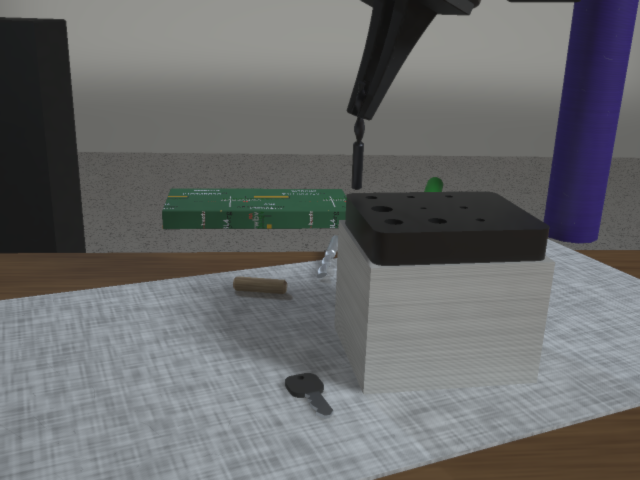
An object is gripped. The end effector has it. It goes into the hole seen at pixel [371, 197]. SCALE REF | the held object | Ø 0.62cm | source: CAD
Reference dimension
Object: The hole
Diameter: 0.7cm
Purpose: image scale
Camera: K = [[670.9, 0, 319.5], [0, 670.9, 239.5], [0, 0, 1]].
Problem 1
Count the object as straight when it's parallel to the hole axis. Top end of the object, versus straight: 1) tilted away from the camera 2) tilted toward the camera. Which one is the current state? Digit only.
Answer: 2
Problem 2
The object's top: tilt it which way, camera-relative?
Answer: Away from the camera.
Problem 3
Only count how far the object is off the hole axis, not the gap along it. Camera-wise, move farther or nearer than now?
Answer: Nearer
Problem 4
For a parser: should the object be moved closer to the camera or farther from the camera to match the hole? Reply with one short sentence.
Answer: It should be moved closer to the camera.
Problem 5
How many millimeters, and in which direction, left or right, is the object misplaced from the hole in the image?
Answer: 8.9 mm, left
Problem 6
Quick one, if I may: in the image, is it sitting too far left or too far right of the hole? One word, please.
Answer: left
